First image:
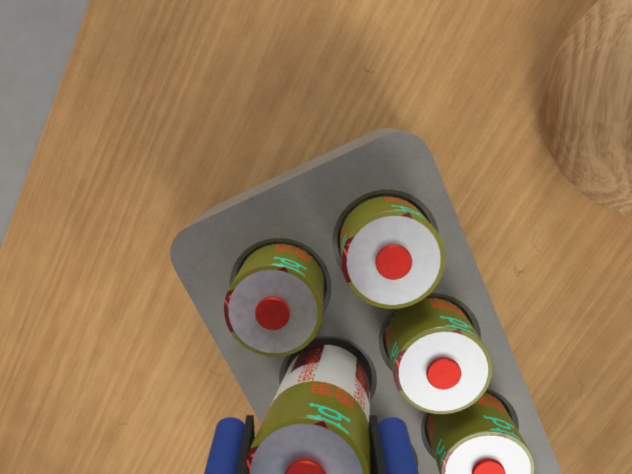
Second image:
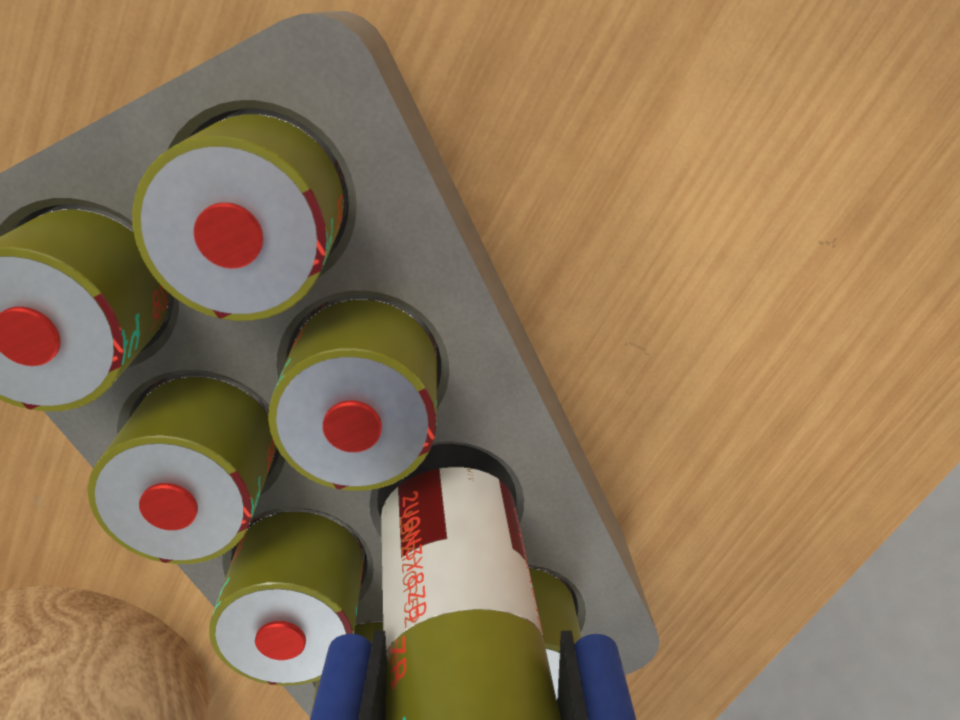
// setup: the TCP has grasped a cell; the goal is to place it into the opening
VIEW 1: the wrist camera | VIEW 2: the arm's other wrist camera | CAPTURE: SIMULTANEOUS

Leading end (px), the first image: (326, 385)
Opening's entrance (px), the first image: (327, 380)
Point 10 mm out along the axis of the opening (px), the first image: (327, 399)
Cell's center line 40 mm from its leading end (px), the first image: (311, 454)
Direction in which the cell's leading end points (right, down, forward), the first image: [0.12, -0.06, 0.99]
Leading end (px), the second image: (448, 513)
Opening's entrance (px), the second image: (447, 506)
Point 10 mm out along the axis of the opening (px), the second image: (447, 540)
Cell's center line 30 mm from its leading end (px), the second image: (465, 656)
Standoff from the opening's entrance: 2 mm
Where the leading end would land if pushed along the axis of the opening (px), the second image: (448, 505)
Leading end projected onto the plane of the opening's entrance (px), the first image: (327, 381)

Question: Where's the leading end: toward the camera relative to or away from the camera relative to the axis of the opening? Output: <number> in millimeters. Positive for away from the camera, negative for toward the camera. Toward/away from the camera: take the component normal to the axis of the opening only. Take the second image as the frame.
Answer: 0

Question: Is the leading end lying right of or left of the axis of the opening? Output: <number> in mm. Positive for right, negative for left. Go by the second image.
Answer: 0

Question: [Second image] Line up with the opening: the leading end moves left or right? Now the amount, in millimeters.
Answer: 0 mm

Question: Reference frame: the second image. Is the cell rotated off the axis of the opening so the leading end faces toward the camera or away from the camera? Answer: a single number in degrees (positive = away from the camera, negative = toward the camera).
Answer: -11

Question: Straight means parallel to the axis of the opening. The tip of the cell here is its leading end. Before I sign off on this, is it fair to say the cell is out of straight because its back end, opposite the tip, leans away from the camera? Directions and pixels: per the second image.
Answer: Yes

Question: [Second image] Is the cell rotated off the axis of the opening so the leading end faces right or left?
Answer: Left

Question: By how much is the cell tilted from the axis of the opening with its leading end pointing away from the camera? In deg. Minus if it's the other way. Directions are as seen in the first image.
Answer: 11

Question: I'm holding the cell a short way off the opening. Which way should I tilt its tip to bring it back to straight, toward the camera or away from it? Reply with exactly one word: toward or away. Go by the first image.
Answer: toward
